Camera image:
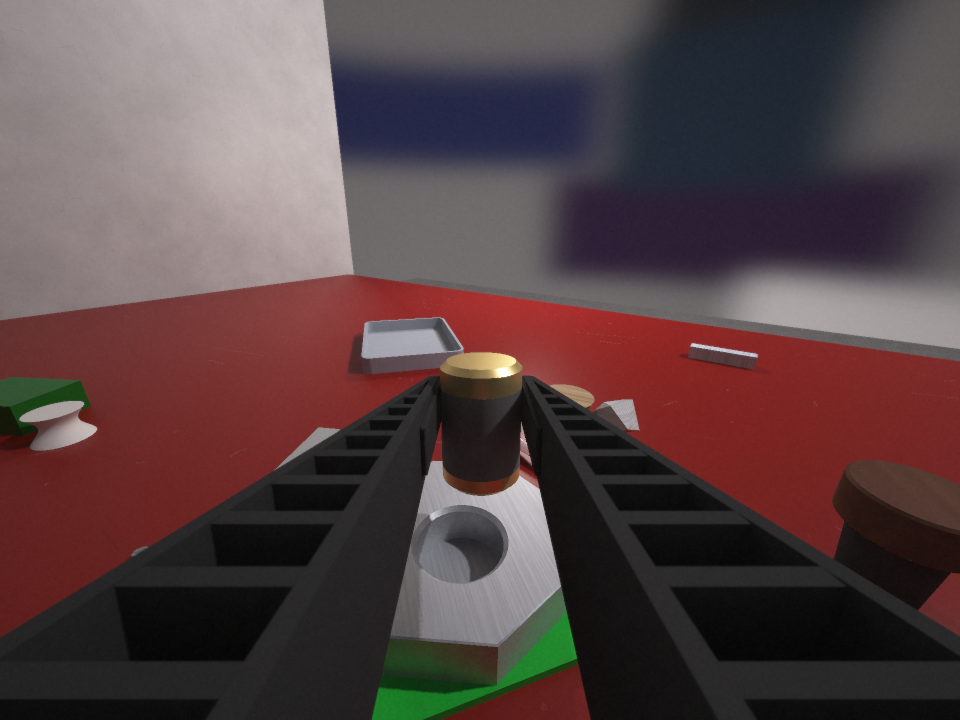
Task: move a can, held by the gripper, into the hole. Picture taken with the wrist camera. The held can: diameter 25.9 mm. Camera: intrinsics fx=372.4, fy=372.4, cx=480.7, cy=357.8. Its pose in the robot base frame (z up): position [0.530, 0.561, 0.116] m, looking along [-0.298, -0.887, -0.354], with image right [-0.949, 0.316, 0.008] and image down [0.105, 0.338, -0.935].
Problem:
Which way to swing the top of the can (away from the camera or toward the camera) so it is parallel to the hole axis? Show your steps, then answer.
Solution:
Bottom at (481, 476)
30 mm back along its center line: (481, 393)
If it were straight, that would be at (481, 397)
The difference has a component of 4.9 px away from the camera
At about 1.42 px/mm, that's 4.9 / 1.42 = 3.5 mm
Its top leans asin(3.5 / 30) = 7° that way, so its bottom points toward the camera
Answer: Toward
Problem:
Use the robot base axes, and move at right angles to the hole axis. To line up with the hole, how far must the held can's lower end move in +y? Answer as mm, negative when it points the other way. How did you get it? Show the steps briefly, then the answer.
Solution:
Move right ≈ -7.4 mm, along [-0.96, 0.29, 0.00]
Move away from the camera ≈ -1.9 mm, along [-0.29, -0.96, 0.00]
y: -7.4 × 0.29 + -1.9 × -0.96 = -0.3 mm
Answer: -0.3
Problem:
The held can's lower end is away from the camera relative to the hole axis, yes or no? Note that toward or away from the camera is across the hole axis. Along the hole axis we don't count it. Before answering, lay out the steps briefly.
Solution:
Bottom at (481, 476), hole at (460, 539)
Gap along the axis ≈ 26.1 mm
Pushed straight in, it lands at (480, 535)
Its miss has a component of 4.2 px away from the camera
Scale that way ≈ 2.22 px/mm
Offset = 4.2 / 2.22 = 1.9 mm
Answer: Yes
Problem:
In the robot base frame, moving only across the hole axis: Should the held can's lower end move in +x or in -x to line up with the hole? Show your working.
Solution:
Move right ≈ -7.4 mm, along [-0.96, 0.29, 0.00]
Move away from the camera ≈ -1.9 mm, along [-0.29, -0.96, 0.00]
x: -7.4 × -0.96 + -1.9 × -0.29 = 7.7 mm
Answer: +x
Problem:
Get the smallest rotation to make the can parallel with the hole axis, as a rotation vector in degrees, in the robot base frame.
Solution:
[-6, 2, 0]
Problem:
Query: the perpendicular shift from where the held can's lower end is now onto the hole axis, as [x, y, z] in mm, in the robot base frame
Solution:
[7.7, -0.3, 0.0]
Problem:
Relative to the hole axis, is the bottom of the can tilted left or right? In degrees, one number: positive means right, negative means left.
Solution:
0
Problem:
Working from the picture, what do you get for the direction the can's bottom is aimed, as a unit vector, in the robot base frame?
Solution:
[0.03, 0.11, -0.99]
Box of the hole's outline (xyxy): [416, 508, 503, 579]
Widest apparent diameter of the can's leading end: 64 px
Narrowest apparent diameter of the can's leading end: 35 px
